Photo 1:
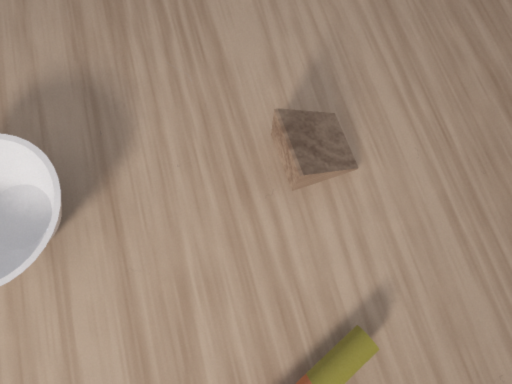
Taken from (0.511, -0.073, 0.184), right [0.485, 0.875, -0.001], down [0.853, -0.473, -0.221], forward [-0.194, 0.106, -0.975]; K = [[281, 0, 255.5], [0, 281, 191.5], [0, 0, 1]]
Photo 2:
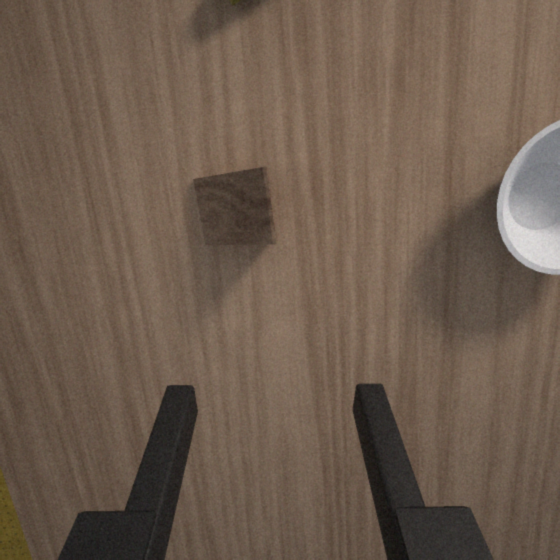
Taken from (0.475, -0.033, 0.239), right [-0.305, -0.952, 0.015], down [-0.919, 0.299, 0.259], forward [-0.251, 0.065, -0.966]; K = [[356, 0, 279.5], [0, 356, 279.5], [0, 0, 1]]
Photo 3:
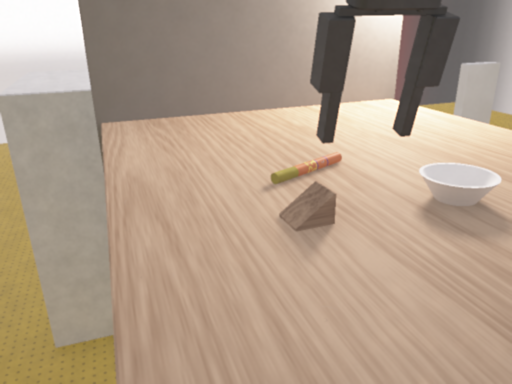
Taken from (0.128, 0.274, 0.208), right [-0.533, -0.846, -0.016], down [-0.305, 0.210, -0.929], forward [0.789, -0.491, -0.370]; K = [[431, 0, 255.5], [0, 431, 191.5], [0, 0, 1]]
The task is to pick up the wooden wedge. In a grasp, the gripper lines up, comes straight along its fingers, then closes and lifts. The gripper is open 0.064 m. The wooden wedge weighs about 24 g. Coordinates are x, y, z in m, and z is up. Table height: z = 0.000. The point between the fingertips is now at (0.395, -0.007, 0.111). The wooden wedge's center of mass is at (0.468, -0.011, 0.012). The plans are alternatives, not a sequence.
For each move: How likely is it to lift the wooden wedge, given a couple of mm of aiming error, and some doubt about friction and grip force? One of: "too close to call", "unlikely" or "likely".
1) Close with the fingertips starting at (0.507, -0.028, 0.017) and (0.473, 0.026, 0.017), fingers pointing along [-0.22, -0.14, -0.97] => unlikely
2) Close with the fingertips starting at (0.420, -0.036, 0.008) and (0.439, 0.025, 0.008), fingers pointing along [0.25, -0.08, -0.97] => unlikely
